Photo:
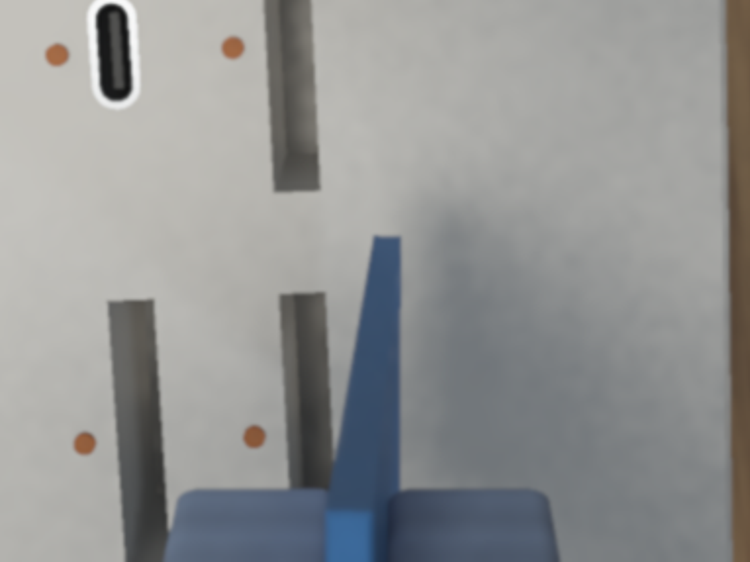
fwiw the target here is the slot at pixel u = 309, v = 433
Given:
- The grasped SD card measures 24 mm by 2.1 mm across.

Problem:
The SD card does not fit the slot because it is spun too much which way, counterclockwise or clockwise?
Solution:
clockwise
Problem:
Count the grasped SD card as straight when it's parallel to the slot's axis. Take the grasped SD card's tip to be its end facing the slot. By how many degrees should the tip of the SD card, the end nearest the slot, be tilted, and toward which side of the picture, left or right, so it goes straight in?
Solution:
3° to the left
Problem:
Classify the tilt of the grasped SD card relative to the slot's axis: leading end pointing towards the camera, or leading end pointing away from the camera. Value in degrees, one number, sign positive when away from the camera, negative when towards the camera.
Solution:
-3
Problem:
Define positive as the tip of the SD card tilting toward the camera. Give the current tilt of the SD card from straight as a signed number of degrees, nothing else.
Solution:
3
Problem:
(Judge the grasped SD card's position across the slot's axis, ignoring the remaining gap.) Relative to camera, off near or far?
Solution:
Near
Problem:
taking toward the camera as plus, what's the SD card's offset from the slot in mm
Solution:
+11.0 mm
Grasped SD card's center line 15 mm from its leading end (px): [374, 510]
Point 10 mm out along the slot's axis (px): [300, 501]
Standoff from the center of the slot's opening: 11.5 mm
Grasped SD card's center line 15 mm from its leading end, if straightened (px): [389, 500]
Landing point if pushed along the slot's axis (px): [386, 319]
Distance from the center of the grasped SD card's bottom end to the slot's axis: 12.7 mm
